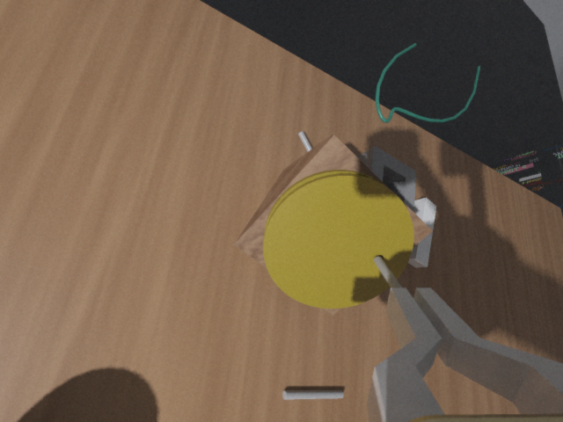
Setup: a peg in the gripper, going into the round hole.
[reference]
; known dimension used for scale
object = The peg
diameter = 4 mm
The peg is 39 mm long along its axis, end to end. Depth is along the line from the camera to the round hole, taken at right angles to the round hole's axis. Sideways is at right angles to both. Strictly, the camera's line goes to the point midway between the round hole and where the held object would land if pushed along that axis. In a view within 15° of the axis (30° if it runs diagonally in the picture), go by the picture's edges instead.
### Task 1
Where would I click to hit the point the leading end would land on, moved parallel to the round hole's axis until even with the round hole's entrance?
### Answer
[376, 257]
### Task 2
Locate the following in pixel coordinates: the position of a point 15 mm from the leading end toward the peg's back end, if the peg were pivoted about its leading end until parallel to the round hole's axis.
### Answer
[389, 276]
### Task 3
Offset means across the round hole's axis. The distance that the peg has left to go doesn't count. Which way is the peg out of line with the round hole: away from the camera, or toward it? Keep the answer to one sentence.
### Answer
It is out of line toward the camera.
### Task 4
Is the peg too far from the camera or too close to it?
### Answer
Too close to the camera, by 1.7 mm.
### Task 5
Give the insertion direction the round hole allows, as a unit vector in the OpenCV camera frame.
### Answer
[-0.02, -0.37, 0.93]
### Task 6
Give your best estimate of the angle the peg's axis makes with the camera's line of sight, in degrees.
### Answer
38 degrees
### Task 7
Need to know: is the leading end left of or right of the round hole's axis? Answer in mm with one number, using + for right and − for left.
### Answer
-1.2
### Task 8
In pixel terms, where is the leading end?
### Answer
[377, 259]
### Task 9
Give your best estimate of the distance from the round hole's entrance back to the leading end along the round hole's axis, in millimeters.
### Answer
2.2 mm
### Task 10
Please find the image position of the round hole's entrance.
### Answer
[379, 258]
